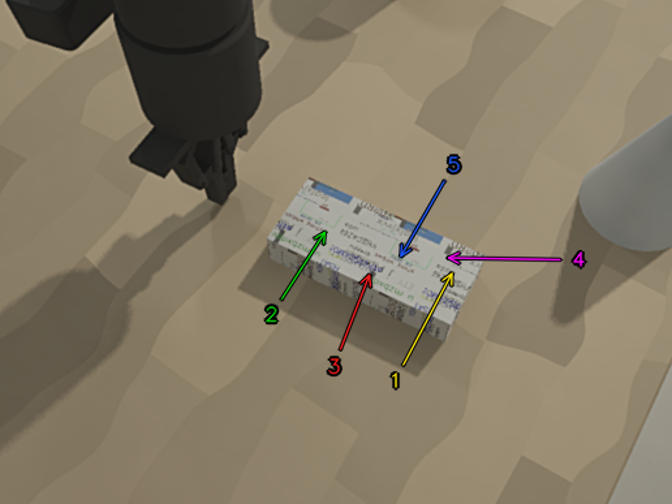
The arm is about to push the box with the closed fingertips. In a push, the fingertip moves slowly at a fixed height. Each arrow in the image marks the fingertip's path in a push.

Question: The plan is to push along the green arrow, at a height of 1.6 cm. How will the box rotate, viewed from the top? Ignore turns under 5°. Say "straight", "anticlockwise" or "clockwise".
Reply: clockwise
